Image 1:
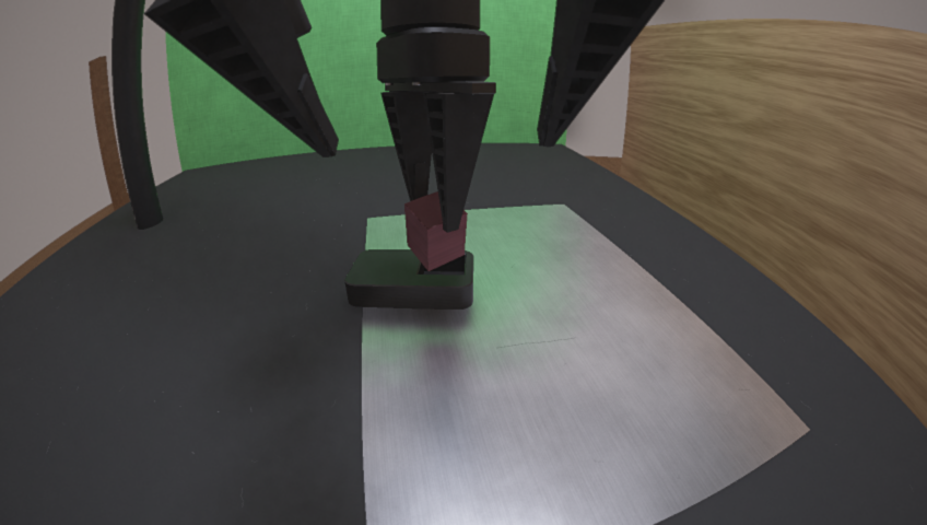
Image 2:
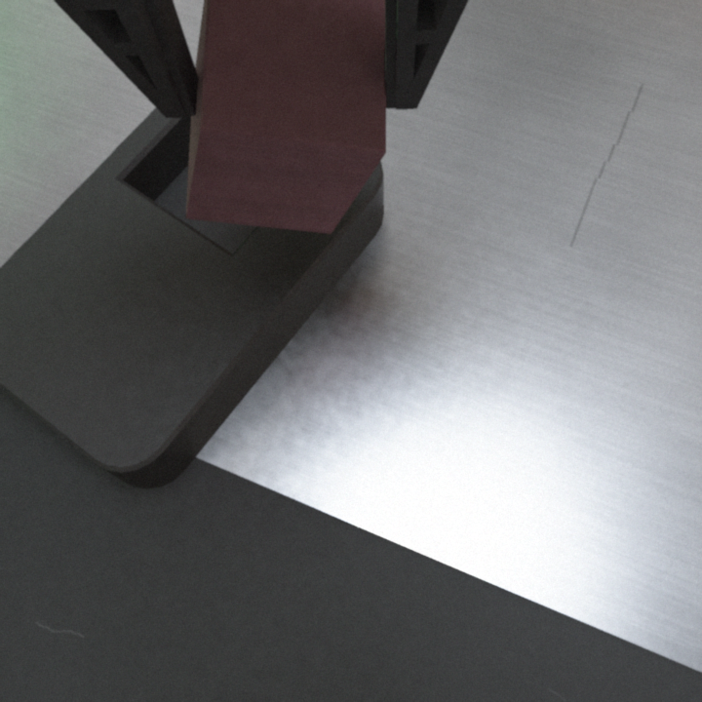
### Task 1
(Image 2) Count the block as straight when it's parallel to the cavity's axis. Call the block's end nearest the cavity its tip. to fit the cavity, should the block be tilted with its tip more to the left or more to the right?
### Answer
right
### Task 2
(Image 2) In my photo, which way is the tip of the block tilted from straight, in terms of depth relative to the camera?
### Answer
Away from the camera
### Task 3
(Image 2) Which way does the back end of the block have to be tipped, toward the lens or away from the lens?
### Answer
Away from the lens
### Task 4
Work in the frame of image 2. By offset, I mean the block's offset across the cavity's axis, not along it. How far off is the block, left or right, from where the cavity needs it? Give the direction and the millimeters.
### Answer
8.4 mm right
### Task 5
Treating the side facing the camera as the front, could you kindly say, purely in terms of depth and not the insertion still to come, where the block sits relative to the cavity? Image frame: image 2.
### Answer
In front of it
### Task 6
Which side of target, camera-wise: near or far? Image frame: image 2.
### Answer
Near.
